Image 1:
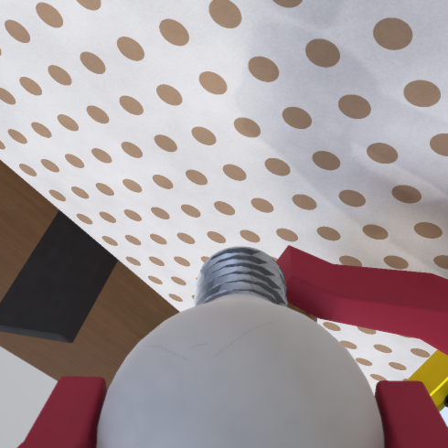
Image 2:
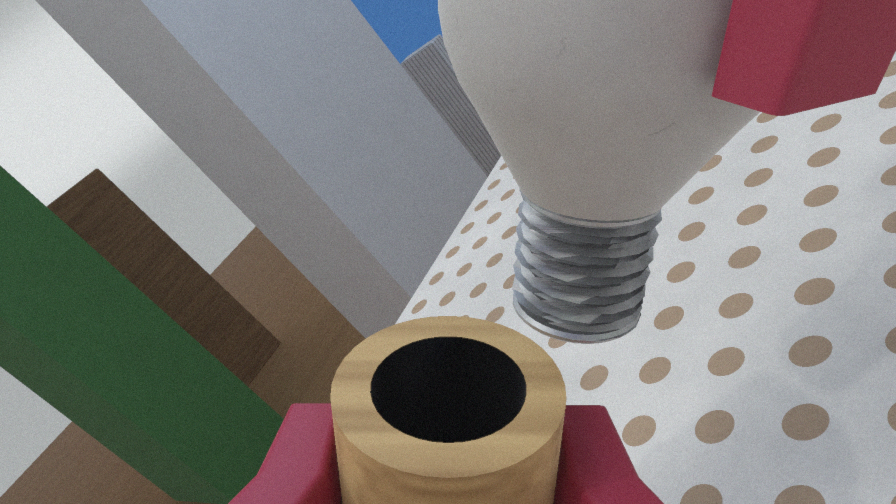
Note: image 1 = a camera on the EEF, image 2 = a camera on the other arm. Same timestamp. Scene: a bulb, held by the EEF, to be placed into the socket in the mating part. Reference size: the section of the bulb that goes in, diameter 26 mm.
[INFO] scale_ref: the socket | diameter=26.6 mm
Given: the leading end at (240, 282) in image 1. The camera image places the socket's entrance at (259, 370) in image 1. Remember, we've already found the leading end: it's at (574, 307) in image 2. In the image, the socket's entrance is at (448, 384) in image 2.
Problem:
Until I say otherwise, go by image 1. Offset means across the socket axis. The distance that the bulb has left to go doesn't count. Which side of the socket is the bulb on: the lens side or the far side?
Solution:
the lens side

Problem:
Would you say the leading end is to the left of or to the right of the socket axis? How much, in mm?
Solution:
5.2 mm left

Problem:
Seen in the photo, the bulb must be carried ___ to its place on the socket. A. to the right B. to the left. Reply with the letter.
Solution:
A
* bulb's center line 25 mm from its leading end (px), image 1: (240, 335)
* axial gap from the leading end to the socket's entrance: 0.3 mm

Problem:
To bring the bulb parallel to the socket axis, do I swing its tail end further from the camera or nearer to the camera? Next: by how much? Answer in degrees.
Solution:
1° further
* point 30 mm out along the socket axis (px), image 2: (449, 228)
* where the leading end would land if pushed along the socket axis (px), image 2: (574, 309)
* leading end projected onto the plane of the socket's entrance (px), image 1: (240, 282)
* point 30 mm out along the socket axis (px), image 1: (262, 445)
